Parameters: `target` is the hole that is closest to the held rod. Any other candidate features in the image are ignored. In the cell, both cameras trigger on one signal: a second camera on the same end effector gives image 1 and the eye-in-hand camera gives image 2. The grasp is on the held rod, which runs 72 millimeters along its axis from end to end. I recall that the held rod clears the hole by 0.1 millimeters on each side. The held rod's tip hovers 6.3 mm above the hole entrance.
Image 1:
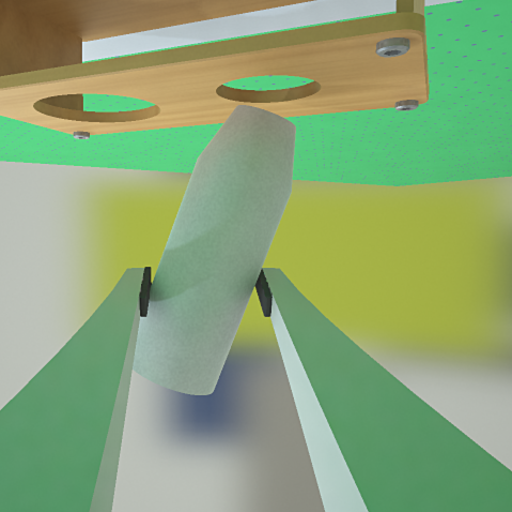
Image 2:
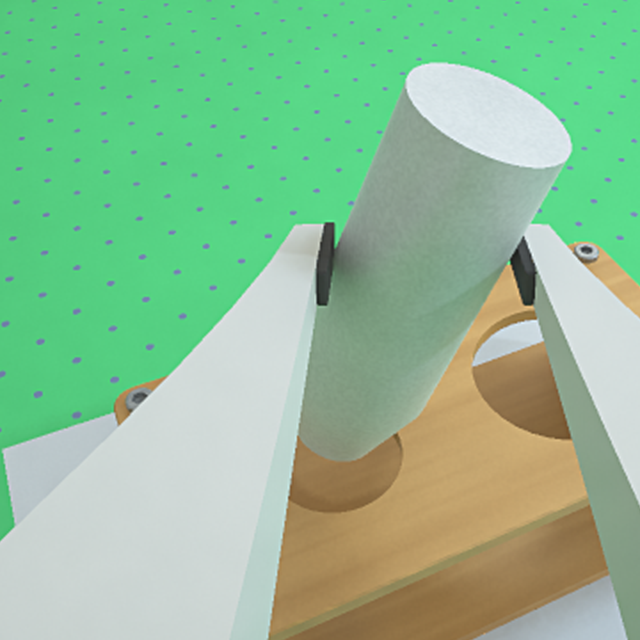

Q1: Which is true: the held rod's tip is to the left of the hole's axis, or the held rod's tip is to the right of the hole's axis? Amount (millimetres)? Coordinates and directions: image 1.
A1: 0 mm

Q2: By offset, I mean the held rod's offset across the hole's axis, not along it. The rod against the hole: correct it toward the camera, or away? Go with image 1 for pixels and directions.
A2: toward the camera

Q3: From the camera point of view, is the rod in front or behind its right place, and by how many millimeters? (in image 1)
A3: Behind, 2 mm

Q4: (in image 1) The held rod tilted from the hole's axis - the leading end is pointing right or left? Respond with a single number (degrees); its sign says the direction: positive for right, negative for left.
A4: +20

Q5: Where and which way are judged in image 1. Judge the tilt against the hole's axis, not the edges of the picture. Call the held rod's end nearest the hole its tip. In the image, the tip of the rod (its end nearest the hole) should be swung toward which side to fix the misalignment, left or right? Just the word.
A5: left
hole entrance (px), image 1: (267, 90)
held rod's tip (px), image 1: (266, 117)
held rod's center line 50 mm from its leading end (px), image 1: (198, 297)
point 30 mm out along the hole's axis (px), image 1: (266, 210)
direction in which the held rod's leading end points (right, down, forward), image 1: [0.35, -0.93, -0.13]
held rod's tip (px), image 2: (334, 426)
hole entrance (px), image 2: (335, 453)
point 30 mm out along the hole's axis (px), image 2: (328, 347)
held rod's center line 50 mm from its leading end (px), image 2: (432, 229)
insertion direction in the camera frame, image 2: [0.00, 0.76, 0.65]
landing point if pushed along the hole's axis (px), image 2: (335, 446)
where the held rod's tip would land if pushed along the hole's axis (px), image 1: (266, 92)

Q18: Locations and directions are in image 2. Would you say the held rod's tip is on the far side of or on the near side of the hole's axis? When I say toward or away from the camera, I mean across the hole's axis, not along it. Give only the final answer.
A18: far side

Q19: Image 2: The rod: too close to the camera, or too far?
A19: Too far
